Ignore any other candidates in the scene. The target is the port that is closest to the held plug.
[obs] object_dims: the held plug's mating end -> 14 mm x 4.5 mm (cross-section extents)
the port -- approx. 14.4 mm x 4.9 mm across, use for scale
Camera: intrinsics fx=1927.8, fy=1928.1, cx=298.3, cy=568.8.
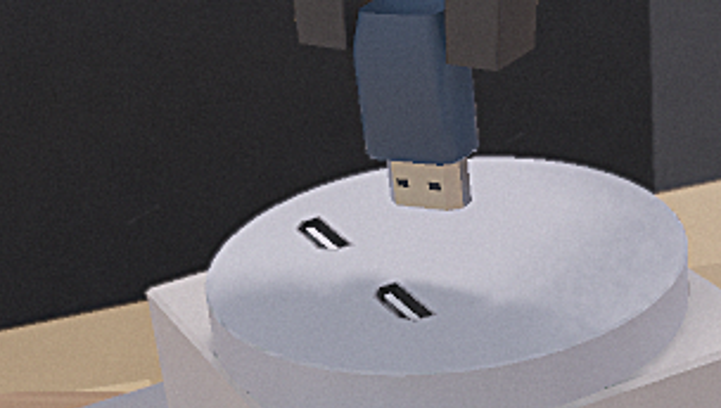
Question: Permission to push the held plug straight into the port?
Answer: Not yet. Tilt the held plug's top 2 deg to the near side, pivoting on its bottom. Roll it 33 deg clockwise, as seen from its top. Move the held plug 6.2 mm left and 5.2 mm to the near side. Then slide it straight in.
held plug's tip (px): [428, 203]
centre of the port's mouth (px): [401, 302]
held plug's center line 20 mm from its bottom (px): [415, 86]
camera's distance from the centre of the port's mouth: 32.6 cm
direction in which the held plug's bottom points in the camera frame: [0.14, 0.84, 0.52]
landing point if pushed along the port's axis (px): [436, 284]
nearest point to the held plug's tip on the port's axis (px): [392, 221]
